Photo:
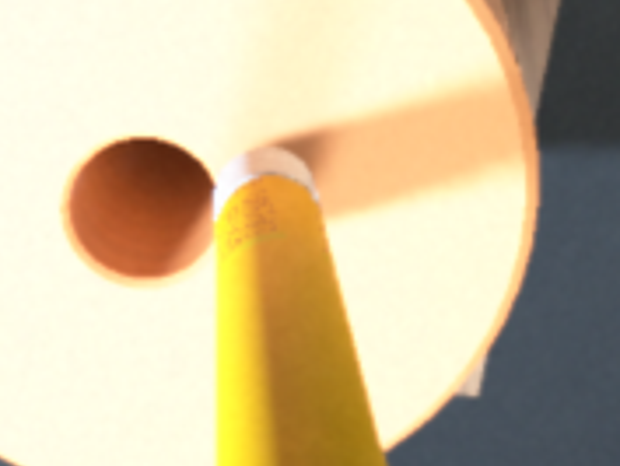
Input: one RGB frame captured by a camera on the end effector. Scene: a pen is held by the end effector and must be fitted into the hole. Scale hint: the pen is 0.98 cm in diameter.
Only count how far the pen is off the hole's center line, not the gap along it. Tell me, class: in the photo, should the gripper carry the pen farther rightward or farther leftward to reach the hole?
It should carry it farther leftward.
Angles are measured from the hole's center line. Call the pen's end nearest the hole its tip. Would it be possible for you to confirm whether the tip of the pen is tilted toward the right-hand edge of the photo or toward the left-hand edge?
It is tilted toward the left-hand edge.
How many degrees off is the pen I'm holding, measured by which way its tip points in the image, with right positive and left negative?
-3°
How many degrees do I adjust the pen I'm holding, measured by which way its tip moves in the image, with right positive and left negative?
3°
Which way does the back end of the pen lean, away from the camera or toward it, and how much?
Toward the camera, 11 degrees.
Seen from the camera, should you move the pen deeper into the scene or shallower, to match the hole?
Deeper
